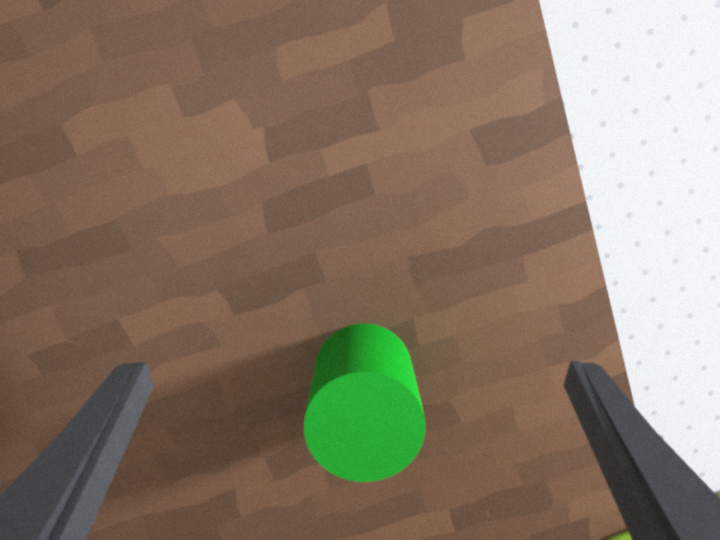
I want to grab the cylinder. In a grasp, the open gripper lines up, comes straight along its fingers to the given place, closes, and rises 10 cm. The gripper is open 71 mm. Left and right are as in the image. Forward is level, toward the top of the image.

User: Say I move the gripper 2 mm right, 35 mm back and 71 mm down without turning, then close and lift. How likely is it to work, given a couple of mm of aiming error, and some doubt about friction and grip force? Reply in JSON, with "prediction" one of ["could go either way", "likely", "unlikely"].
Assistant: {"prediction": "likely"}

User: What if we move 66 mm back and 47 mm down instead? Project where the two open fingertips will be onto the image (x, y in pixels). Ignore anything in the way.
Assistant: [235, 516] and [482, 516]

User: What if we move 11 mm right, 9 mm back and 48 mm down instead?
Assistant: [266, 329] and [536, 329]

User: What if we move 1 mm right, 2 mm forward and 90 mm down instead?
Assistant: [256, 256] and [467, 256]
